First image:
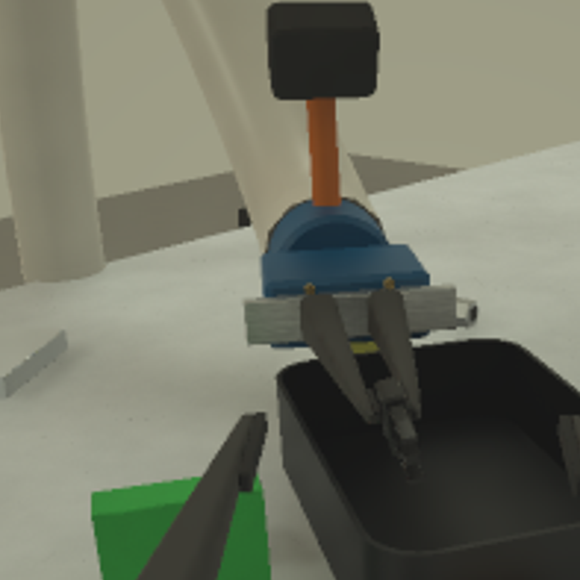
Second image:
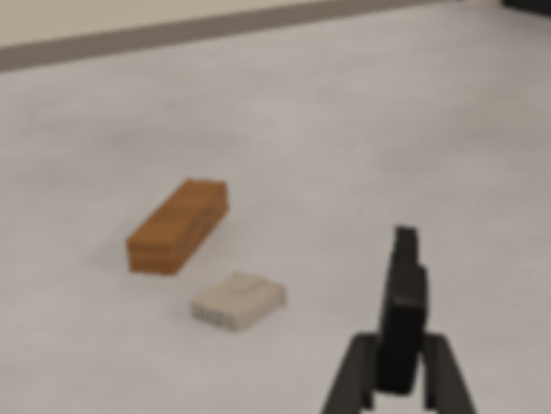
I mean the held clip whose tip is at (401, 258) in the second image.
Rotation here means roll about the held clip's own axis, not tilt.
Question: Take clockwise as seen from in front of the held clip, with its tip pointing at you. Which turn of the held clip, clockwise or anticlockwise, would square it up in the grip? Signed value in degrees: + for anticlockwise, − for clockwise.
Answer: -9

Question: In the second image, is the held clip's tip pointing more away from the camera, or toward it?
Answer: Away

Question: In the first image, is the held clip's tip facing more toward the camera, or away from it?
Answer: Toward

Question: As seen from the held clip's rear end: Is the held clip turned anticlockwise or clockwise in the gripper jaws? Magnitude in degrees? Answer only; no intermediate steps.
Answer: Clockwise, 9°
